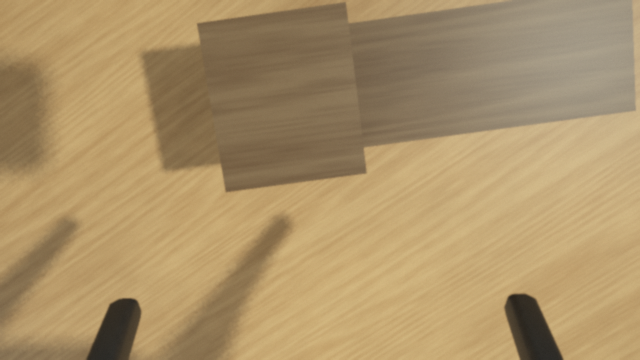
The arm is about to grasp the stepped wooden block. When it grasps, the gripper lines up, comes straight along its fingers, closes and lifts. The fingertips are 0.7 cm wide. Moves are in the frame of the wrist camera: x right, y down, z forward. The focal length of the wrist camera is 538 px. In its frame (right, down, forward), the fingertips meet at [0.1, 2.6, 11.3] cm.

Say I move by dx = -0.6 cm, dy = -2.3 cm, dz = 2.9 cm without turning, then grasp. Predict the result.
The fingers miss it, and close on air.

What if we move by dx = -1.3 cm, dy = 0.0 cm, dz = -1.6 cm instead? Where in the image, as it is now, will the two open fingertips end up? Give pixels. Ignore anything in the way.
[36, 327] and [464, 322]

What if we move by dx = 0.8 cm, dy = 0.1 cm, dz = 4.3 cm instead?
[216, 273] and [480, 270]

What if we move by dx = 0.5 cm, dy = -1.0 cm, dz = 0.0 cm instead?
[163, 257] and [529, 253]

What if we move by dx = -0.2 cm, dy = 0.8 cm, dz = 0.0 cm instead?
[132, 345] and [498, 340]

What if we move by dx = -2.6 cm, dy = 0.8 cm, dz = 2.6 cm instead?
[71, 312] and [369, 309]

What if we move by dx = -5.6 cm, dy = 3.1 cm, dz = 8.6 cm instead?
[65, 334] and [273, 332]
